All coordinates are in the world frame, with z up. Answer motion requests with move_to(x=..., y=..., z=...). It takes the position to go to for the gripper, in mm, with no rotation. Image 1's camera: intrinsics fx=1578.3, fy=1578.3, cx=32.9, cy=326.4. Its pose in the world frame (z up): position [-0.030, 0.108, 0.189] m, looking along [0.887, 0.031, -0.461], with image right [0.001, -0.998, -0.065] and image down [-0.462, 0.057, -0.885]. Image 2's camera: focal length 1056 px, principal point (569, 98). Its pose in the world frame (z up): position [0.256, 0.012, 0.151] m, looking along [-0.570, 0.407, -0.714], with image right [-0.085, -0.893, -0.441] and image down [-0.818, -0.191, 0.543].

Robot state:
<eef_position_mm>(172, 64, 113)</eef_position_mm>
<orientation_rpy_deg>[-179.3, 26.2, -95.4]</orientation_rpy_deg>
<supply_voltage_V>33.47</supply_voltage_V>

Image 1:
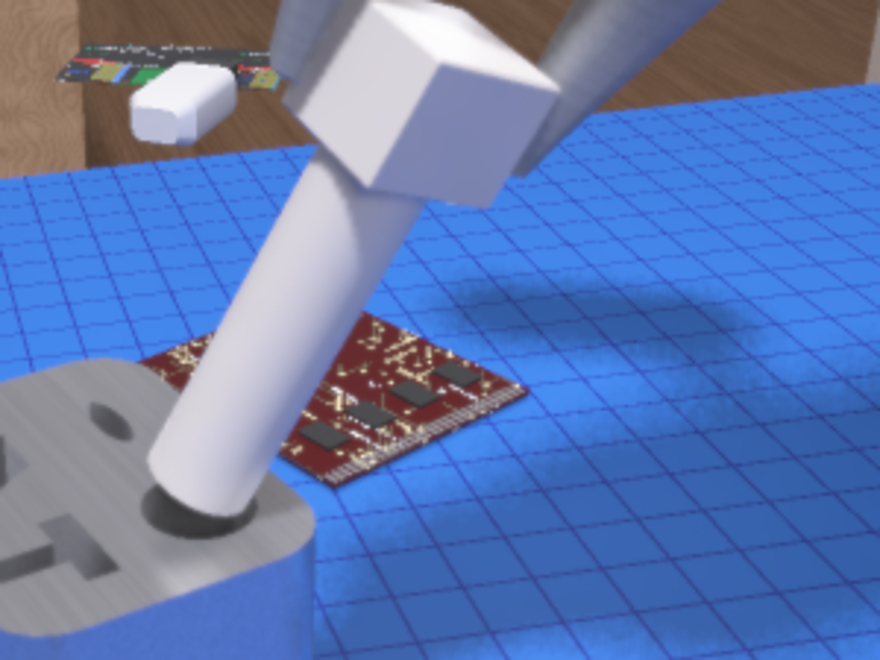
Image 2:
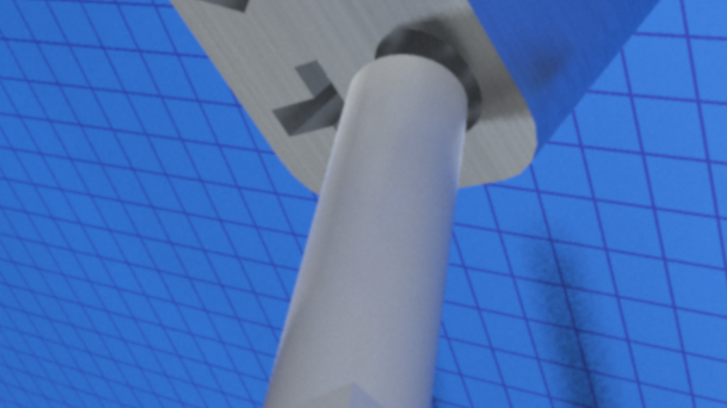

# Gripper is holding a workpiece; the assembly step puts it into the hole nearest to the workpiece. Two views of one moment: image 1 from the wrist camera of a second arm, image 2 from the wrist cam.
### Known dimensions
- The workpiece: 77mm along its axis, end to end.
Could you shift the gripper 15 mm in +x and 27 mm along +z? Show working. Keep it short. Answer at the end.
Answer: Now at (172, 64, 113)
Move by (15, 0, 27)
x: 172 + 15 = 187
y: 64 + 0 = 64
z: 113 + 27 = 140
Final answer: move_to(x=187, y=64, z=140)

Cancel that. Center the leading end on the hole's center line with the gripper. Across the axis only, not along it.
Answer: move_to(x=172, y=64, z=113)

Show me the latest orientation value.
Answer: [-179.3, 26.2, -95.4]
